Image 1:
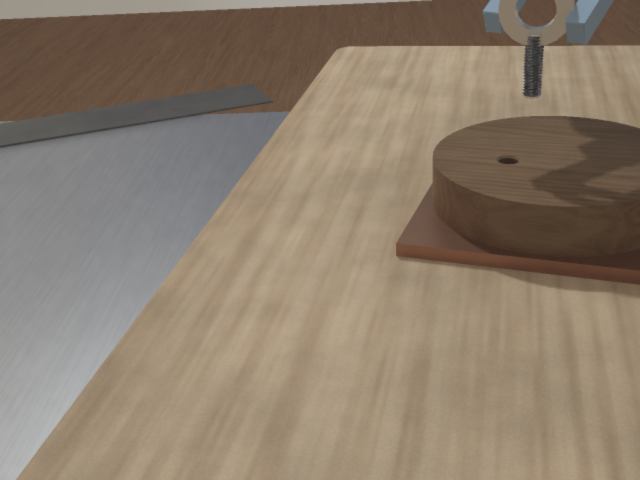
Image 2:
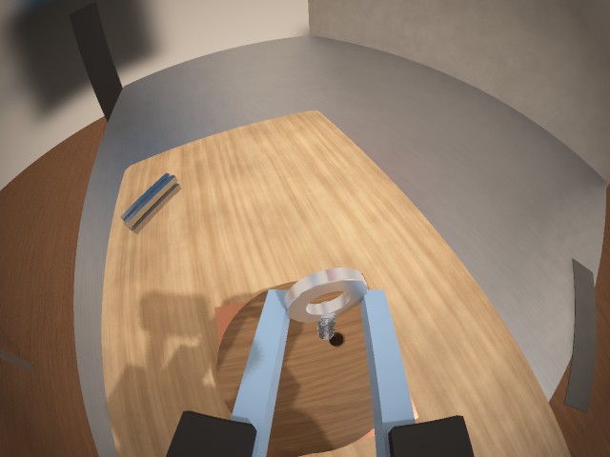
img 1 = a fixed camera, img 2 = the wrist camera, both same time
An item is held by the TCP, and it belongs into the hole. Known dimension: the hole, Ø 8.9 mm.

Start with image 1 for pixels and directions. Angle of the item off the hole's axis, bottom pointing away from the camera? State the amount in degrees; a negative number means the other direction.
+4

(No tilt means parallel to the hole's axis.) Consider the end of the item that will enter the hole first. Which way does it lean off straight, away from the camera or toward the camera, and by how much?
Away from the camera, 4°

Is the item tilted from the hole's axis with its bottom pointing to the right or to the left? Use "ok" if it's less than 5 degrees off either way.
ok
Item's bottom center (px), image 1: (531, 95)
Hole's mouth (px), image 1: (508, 159)
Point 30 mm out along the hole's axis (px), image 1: (511, 94)
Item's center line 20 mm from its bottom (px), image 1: (534, 49)
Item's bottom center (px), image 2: (325, 332)
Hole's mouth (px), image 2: (336, 338)
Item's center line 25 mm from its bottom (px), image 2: (326, 312)
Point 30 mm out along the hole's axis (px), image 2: (340, 324)
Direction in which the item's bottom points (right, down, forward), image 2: [0.06, 0.69, 0.72]
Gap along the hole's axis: 29 mm
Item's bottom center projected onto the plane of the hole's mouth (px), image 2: (324, 345)
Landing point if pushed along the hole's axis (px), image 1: (527, 159)

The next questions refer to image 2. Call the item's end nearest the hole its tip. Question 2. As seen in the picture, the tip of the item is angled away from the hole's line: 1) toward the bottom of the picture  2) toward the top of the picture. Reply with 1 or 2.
1

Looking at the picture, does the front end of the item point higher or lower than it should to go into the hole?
lower

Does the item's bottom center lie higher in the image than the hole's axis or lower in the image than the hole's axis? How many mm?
4 mm lower

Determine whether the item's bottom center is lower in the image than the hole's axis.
Yes
